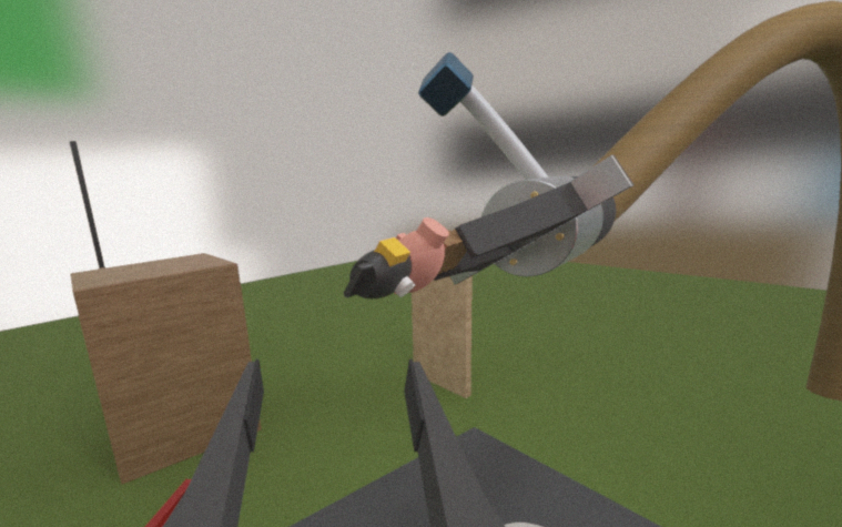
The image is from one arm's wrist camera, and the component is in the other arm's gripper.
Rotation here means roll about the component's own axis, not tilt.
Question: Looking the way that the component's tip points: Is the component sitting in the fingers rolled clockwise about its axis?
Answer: Yes

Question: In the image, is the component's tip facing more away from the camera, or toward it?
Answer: Toward

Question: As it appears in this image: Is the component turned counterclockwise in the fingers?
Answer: Yes
